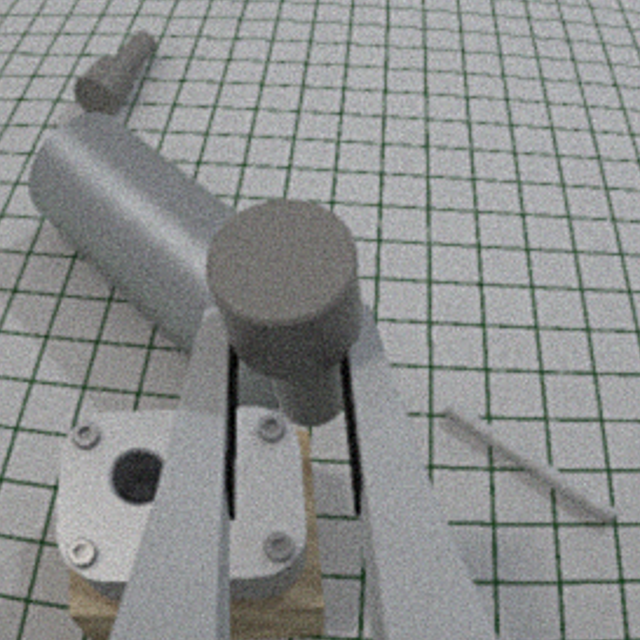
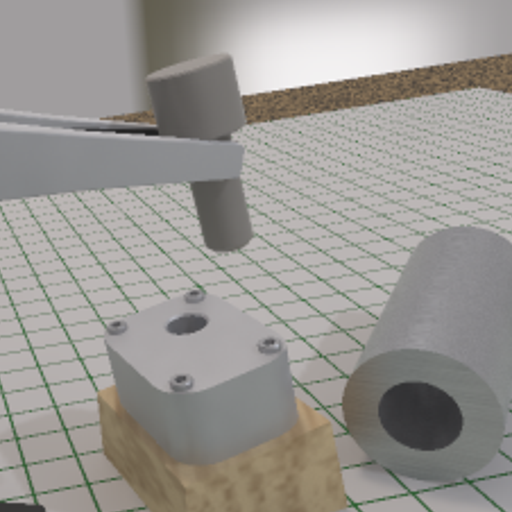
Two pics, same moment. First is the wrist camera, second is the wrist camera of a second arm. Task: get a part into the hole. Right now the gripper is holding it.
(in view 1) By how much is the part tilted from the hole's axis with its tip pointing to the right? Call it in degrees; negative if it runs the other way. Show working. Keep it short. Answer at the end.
Tip at (312, 399)
30 mm back along its center line: (291, 305)
If it were straight, that would be at (314, 303)
The difference has a component of 22.6 px to the left
At about 7.55 px/mm, that's 22.6 / 7.55 = 3.0 mm
Its tail end leans asin(3.0 / 30) = 6° that way, so its tip points to the right
So: 6
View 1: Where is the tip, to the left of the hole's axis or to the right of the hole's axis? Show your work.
Tip at (312, 399), hole at (138, 476)
Gap along the axis ≈ 33.8 mm
Pushed straight in, it lands at (311, 469)
Its miss has a component of 169.4 px to the right
Scale that way ≈ 5.06 px/mm
Offset = 169.4 / 5.06 = 33.5 mm
So: right
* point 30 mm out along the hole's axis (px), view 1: (107, 416)
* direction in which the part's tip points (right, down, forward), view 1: [0.05, 0.60, 0.79]
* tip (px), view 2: (230, 245)
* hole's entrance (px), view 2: (186, 323)
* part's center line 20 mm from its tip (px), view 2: (210, 161)
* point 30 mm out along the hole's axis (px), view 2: (164, 223)
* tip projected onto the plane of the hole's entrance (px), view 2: (254, 373)
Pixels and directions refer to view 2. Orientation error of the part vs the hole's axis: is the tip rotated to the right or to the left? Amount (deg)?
right, 2°
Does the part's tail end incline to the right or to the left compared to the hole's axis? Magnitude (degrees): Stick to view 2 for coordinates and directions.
left, 2°
